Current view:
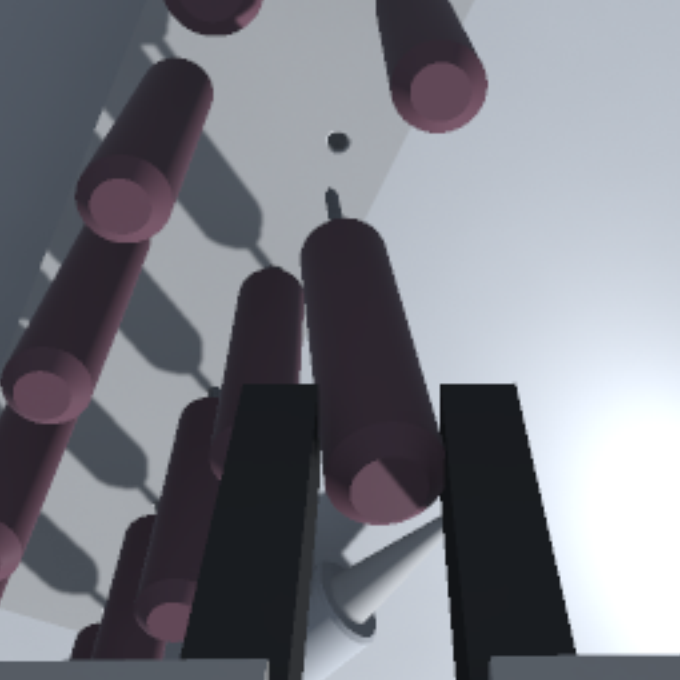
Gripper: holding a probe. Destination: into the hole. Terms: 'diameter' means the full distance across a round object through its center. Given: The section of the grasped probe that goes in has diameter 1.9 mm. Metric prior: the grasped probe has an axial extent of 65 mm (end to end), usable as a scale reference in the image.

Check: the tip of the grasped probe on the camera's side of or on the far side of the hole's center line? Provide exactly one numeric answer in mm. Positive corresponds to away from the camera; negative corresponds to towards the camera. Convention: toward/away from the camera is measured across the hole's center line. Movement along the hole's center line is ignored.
-0.3

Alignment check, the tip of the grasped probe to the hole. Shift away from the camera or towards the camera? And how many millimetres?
0.3 mm away

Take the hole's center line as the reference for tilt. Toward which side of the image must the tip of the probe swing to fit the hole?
Right
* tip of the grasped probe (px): (329, 187)
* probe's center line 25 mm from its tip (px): (345, 267)
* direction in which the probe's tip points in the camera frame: [-0.15, -0.36, 0.92]
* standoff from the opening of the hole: 20.6 mm
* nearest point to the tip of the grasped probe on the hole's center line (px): (338, 190)
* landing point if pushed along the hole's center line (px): (330, 139)
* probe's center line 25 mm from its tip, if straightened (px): (329, 266)
